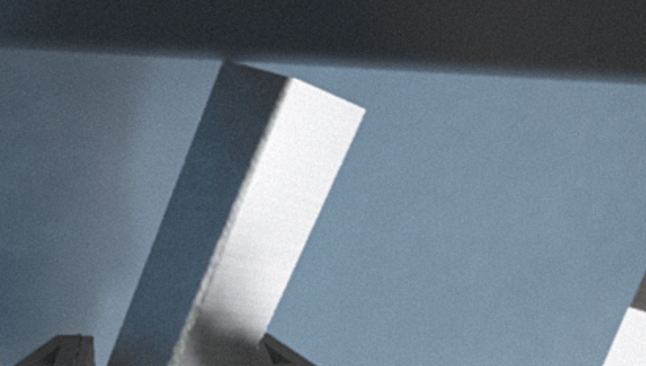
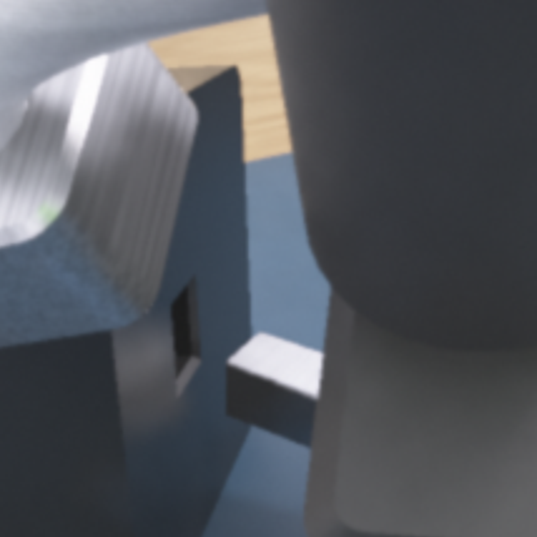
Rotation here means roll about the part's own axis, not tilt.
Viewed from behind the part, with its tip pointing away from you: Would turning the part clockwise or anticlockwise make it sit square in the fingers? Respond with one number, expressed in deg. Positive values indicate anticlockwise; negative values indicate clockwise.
30

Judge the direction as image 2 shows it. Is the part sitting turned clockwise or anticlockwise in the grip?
Clockwise

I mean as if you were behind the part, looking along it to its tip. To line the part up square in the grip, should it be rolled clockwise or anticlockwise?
Anticlockwise

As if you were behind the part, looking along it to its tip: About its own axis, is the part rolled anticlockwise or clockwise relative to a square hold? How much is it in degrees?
30° clockwise
